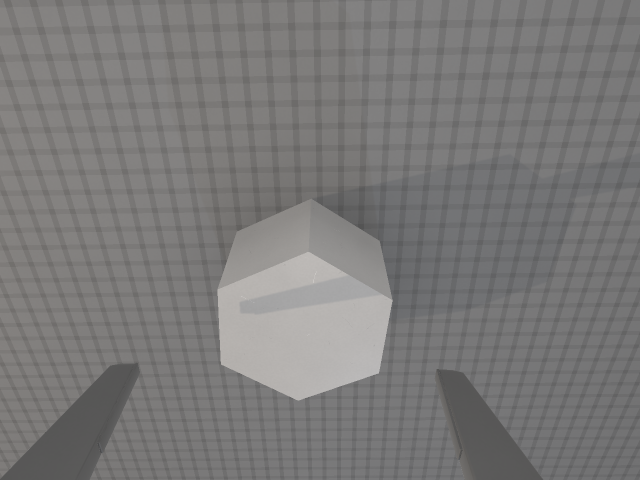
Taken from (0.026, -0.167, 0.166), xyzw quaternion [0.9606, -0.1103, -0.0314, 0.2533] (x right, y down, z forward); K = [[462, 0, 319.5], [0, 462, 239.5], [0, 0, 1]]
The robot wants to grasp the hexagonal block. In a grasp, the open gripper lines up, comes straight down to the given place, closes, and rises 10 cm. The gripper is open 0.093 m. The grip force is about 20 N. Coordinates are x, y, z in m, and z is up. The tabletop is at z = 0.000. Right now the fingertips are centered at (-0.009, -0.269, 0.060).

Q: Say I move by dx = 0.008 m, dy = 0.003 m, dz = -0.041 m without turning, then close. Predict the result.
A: It's held firmly, and lifts cleanly.

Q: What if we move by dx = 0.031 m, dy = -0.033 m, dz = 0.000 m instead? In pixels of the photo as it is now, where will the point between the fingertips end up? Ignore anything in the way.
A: (401, 425)

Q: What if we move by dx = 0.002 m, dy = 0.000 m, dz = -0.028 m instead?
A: (297, 312)
